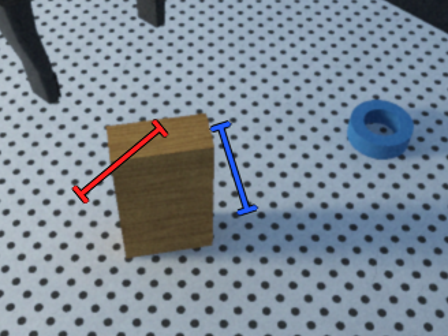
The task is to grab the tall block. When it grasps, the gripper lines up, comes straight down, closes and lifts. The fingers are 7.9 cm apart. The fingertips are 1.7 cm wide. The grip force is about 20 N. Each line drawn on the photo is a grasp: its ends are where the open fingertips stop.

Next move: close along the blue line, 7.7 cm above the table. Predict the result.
The fingers miss it, and close on air.
